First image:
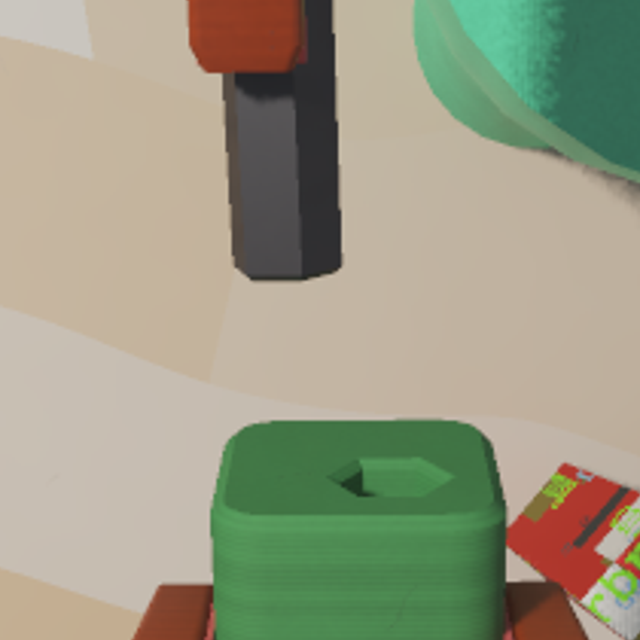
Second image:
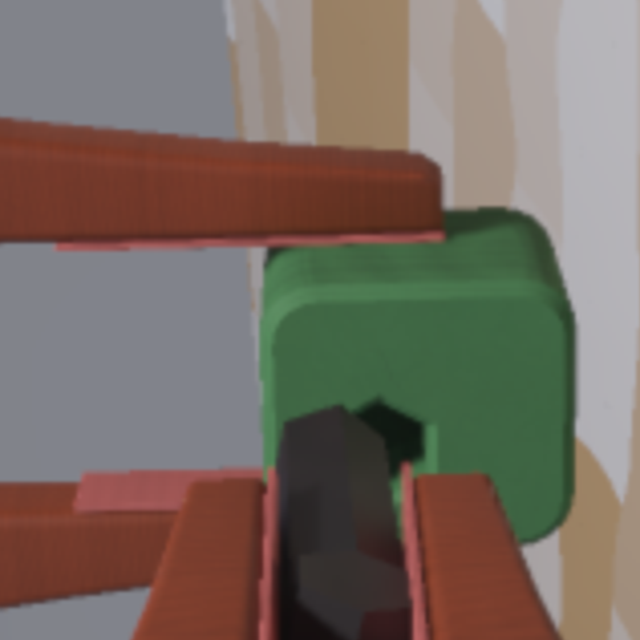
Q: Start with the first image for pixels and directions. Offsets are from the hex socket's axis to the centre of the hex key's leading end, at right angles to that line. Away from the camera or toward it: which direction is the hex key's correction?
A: Away from the camera.

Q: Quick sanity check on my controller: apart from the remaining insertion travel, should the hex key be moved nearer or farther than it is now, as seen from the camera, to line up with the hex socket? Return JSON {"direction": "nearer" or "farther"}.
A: {"direction": "farther"}

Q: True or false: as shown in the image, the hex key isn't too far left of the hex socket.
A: False
